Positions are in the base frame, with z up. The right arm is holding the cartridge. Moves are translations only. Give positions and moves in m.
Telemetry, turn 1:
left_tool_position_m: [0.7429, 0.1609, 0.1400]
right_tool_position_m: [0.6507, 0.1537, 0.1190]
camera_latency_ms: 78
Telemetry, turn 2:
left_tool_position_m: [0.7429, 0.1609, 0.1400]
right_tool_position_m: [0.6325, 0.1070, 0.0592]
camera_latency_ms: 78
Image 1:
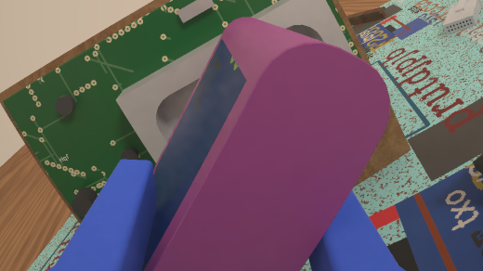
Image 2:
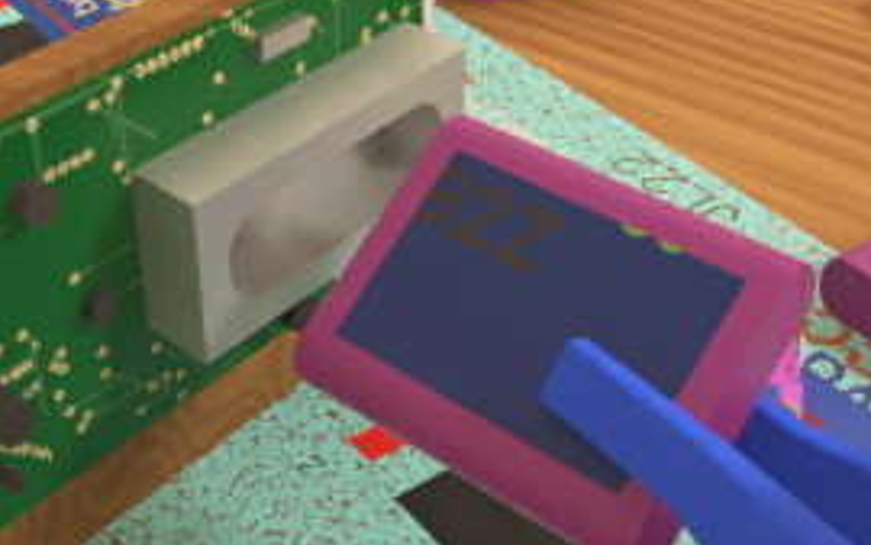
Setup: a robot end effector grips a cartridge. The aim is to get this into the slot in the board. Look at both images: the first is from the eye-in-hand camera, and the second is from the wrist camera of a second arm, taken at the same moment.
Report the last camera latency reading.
78 ms
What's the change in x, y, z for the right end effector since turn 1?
[-0.0182, -0.0467, -0.0598]
